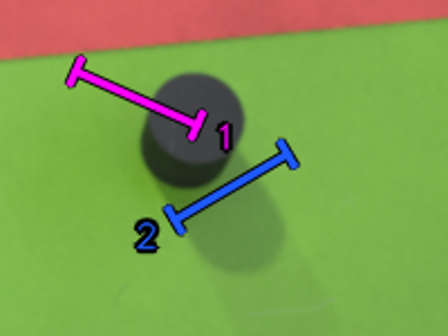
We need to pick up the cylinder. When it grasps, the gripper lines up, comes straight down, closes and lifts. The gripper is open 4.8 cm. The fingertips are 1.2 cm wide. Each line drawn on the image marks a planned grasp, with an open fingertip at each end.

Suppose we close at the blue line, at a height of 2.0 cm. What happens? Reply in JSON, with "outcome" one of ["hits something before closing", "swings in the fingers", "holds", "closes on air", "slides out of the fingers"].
{"outcome": "closes on air"}
